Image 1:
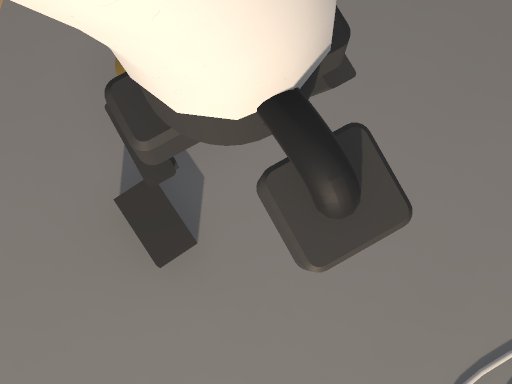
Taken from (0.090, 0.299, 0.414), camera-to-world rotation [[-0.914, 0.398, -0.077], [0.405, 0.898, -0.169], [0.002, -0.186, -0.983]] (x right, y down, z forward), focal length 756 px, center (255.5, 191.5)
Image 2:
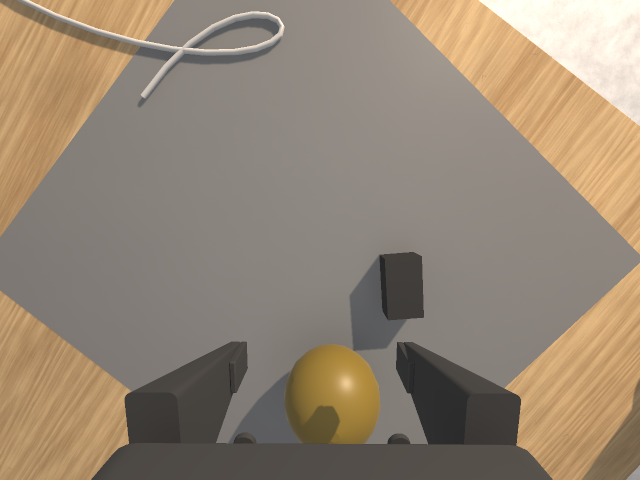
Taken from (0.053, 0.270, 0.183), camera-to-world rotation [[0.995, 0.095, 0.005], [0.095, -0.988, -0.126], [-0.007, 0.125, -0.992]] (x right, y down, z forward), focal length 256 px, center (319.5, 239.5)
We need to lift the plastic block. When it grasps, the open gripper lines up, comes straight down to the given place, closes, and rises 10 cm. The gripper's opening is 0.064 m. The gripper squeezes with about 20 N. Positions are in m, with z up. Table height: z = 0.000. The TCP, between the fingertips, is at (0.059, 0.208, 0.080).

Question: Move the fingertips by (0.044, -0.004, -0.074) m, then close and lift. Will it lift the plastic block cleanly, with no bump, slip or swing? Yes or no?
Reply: Yes
